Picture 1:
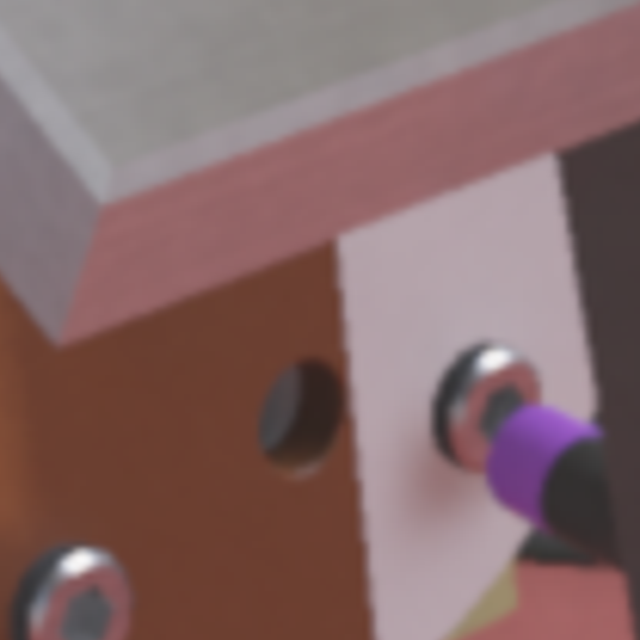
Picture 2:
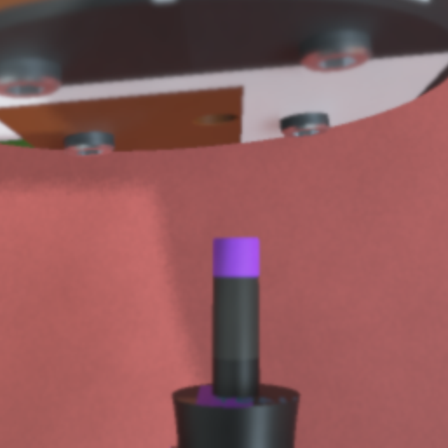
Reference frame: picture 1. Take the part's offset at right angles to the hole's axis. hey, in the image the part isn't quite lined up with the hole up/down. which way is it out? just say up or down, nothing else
up

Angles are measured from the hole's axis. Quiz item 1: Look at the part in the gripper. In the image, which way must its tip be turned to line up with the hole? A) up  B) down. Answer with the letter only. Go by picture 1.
B
